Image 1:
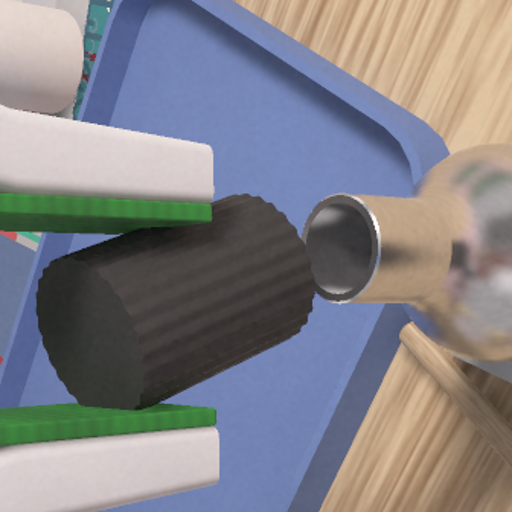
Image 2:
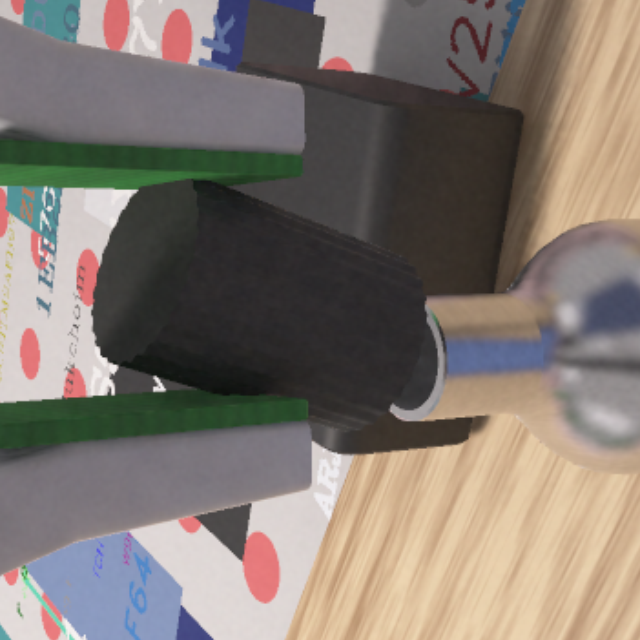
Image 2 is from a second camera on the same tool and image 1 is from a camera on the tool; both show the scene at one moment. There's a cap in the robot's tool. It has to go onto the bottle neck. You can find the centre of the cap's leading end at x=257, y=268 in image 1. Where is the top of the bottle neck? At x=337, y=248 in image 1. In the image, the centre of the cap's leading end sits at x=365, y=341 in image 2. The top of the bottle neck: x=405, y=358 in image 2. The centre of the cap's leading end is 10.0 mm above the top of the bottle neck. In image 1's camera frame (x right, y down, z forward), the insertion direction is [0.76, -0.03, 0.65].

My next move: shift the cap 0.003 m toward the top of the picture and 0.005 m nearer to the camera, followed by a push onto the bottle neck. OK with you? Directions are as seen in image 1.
Not yet. Tilt the cap's tail end 18 degrees toward the top of the picture, pivoting on its leading end. Then make that move, and slide it straight on.
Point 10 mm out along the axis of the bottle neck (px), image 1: x=285, y=246
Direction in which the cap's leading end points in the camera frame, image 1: [0.72, -0.33, 0.61]
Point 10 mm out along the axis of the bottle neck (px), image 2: x=337, y=362
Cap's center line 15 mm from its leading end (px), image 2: x=257, y=304
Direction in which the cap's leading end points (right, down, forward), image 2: [0.80, 0.28, 0.53]
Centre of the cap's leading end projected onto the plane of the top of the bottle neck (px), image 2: x=434, y=337
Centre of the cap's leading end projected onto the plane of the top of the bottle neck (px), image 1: x=308, y=269
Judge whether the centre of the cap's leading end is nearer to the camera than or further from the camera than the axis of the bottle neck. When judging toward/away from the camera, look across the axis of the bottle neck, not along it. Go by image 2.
Nearer
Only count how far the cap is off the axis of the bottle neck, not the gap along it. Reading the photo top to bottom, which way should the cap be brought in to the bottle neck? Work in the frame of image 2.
Toward the bottom
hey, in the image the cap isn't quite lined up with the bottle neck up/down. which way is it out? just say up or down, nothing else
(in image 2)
up
